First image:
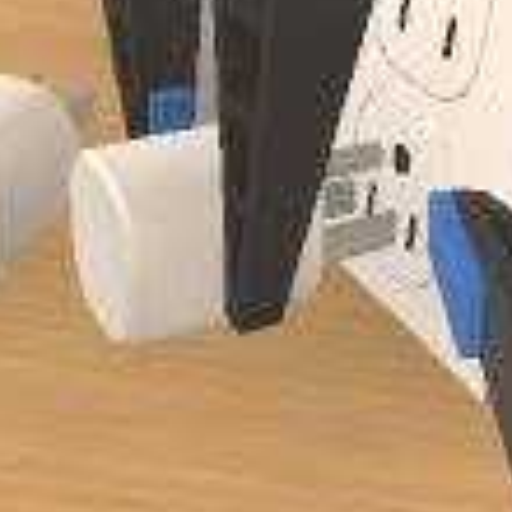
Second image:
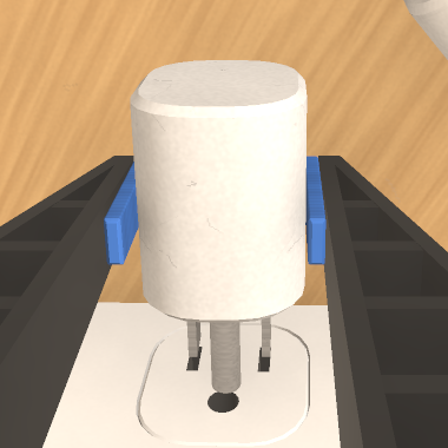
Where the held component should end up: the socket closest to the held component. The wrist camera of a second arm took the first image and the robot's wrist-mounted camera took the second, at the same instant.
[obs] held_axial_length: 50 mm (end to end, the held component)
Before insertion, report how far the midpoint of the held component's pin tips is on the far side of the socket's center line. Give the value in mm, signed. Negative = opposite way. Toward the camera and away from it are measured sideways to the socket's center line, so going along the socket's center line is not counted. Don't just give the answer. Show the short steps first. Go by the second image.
The second image: tip at (228, 365), socket at (226, 377)
The first image: tip at (376, 185), socket at (395, 190)
Let g be the gap along the axis, d the offset away from the second image's camera, and s the offset to the right in the second image
s ≈ 0.5 mm
In the second image it looks 2.1 mm out along the axis: 0.76 g + 0.65 d = 2.1
In the first image it looks -1.4 mm across the axis (down is positive): 0.9 d - 0.43 s = -1.4
Solving: g = 3.9 mm, d = -1.3 mm
So: -1.3
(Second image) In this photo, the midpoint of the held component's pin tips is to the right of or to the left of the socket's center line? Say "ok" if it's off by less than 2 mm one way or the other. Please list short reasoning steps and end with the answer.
Tip at (228, 365), socket at (226, 377)
Gap along the axis ≈ 3.8 mm
Pushed straight in, it lands at (229, 382)
Its miss has a component of 2.7 px to the right
Scale that way ≈ 5.76 px/mm
Offset = 2.7 / 5.76 = 0.5 mm
So: ok
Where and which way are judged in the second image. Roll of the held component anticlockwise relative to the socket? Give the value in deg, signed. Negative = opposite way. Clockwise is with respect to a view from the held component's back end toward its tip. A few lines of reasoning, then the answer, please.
Across its tip, its midline runs from (187, 365) to (270, 365)
Matched to the socket, that would run from (187, 364) to (270, 366)
So it's rolled about 2° anticlockwise
So: 2
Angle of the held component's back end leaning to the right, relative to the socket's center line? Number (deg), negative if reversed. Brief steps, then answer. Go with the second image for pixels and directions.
Tip at (228, 365)
50 mm back along its center line: (220, 81)
If it were straight, that would be at (216, 89)
The difference has a component of 4.5 px to the right
At about 6.8 px/mm, that's 4.5 / 6.8 = 0.7 mm
Its back end leans asin(0.7 / 50) = 1° that way, so its tip points to the left
So: 1
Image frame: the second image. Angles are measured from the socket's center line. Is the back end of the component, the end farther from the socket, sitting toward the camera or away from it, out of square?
Away from it
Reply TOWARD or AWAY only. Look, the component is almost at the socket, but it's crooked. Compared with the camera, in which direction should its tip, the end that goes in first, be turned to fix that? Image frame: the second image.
AWAY
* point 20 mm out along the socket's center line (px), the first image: (295, 206)
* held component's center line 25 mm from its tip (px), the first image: (245, 215)
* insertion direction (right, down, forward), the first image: [0.87, -0.13, 0.47]
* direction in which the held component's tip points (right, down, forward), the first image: [0.88, -0.20, 0.43]
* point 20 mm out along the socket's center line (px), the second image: (222, 281)
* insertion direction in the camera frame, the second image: [0.01, 0.91, 0.41]
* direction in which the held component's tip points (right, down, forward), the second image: [0.00, 0.94, 0.34]
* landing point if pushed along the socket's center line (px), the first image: (394, 182)
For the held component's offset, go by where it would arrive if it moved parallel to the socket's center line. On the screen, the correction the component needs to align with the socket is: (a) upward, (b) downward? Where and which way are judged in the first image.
(b) downward
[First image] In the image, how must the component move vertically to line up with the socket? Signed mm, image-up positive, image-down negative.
-1.4 mm
